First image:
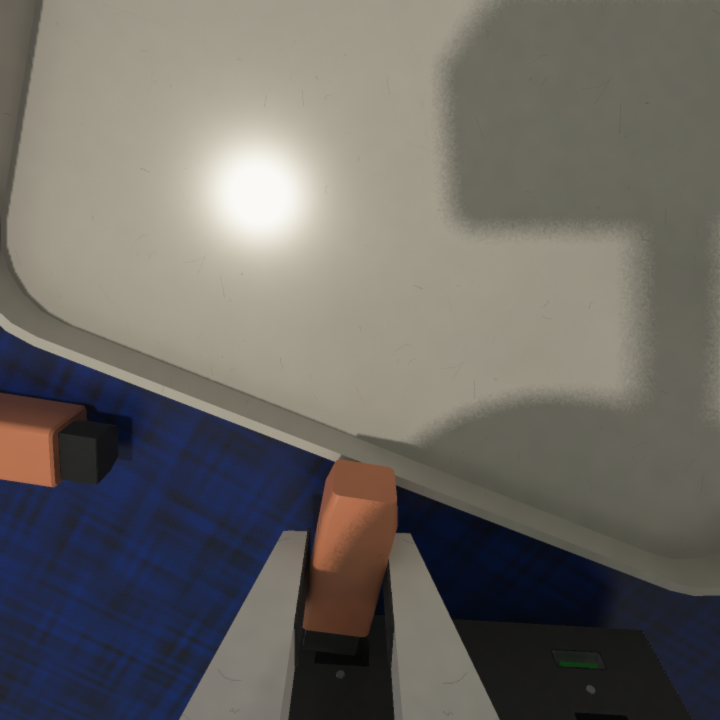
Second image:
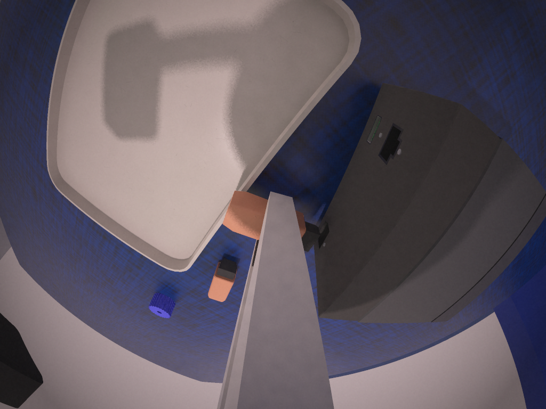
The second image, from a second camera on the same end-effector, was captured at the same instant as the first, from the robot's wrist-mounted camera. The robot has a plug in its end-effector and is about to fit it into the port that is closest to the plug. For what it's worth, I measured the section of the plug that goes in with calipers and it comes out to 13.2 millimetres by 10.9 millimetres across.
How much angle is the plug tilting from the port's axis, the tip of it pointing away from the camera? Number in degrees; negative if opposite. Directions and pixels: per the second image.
7.8
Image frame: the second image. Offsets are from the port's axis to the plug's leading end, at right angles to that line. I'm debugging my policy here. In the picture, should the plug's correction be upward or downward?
Upward
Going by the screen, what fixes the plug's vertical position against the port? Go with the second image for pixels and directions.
Bring it higher
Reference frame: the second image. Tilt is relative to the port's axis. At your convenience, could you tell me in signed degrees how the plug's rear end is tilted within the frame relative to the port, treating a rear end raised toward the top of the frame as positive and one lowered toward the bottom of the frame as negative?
+5.1°
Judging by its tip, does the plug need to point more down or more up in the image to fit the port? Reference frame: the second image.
up
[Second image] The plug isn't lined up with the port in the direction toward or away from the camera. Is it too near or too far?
Too far
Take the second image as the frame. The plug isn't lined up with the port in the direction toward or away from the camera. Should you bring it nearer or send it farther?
Nearer
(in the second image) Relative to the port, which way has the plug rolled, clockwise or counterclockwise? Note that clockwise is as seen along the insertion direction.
Counterclockwise
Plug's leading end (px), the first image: (329, 634)
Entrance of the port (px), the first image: (343, 645)
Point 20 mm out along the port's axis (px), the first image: (344, 585)
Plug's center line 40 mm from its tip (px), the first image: (358, 511)
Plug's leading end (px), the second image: (313, 237)
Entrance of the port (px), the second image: (323, 233)
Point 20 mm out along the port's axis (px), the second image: (288, 225)
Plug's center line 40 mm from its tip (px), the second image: (244, 213)
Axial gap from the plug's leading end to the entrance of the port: 4.6 mm
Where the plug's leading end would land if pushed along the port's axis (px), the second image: (320, 239)
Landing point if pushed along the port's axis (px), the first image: (329, 647)
